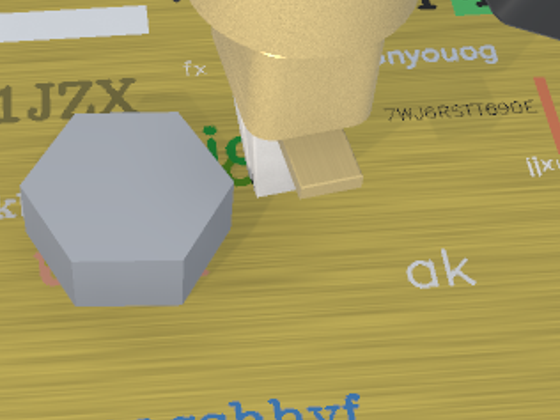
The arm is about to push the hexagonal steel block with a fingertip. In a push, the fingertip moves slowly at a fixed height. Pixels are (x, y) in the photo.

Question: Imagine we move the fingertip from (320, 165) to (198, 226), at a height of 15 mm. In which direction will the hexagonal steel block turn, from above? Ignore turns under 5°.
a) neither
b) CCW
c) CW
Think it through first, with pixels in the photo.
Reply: In the photo, it goes mostly left.
The center of mass is at (127, 207).
The push's line passes below the center of mass.
Pushing left, below the center of mass, turns it clockwise.
Answer: c
